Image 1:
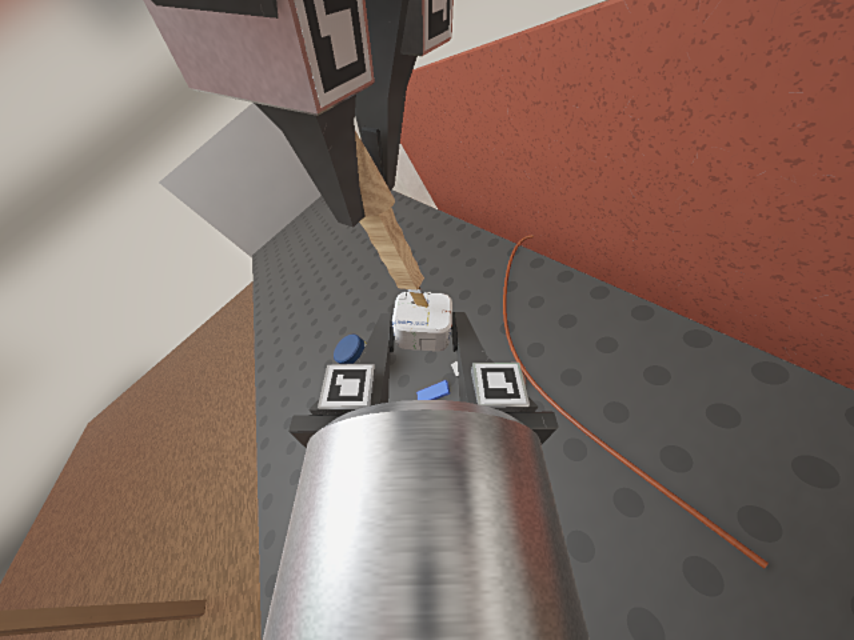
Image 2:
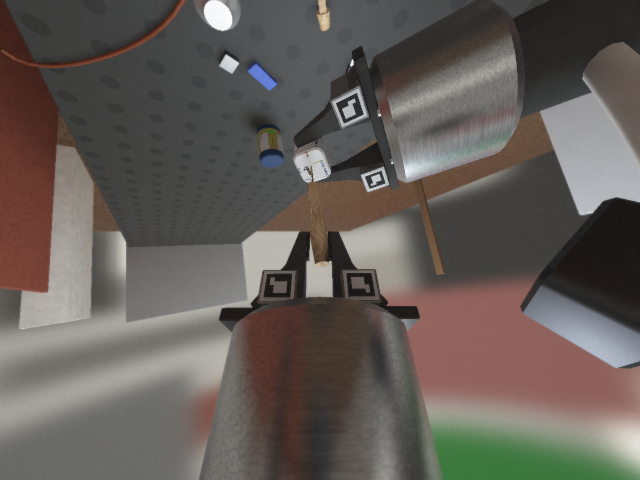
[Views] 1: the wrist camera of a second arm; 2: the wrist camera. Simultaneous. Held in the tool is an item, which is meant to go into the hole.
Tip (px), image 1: (422, 305)
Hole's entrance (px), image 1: (419, 302)
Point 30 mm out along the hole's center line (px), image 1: (417, 249)
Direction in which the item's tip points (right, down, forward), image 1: [0.32, 0.60, 0.73]
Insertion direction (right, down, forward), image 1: [0.00, 0.60, 0.80]
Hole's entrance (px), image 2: (308, 171)
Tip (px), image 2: (311, 169)
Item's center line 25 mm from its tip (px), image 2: (314, 199)
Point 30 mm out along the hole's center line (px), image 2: (307, 198)
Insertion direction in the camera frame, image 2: [-0.01, -0.78, 0.62]
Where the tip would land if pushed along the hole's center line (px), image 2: (311, 167)
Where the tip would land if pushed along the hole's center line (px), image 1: (422, 307)
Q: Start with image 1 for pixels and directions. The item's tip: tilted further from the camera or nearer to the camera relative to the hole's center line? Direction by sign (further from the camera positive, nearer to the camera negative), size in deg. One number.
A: -3.2
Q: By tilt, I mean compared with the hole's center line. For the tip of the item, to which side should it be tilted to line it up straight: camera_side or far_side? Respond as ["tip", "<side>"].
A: ["tip", "far_side"]
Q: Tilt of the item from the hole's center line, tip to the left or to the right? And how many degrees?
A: 18.5° right
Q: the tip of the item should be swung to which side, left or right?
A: left
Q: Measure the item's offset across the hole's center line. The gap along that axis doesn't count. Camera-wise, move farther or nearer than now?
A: Farther
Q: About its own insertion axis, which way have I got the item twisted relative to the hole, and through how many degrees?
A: Clockwise, through 20.8 degrees.
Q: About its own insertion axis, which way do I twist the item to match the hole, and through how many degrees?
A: Counterclockwise, through 20.8 degrees.
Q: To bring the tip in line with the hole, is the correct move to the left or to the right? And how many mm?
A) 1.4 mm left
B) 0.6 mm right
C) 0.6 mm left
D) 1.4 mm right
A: A
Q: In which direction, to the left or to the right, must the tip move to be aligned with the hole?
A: Left
